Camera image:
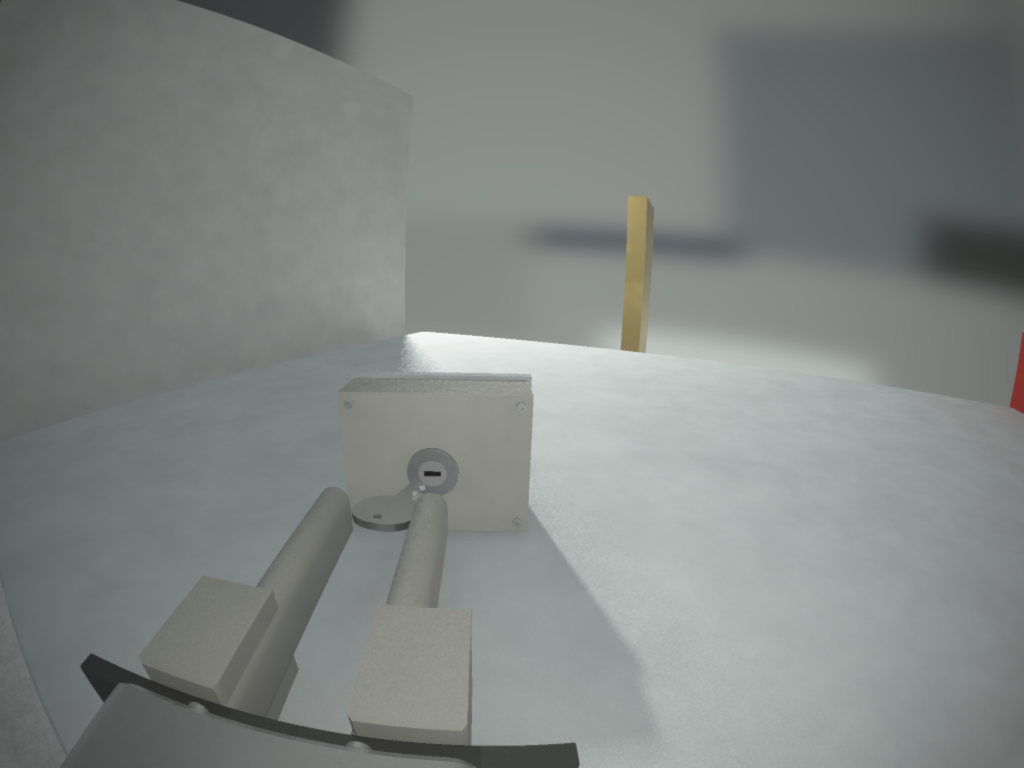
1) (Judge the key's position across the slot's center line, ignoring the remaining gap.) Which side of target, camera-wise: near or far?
Far.
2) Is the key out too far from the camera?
Yes
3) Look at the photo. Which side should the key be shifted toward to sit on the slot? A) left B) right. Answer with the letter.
B
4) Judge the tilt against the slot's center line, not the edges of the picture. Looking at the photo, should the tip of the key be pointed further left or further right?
It should be pointed further left.
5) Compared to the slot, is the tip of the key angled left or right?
Right.
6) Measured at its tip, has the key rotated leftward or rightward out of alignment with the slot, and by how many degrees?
Rightward, 16°
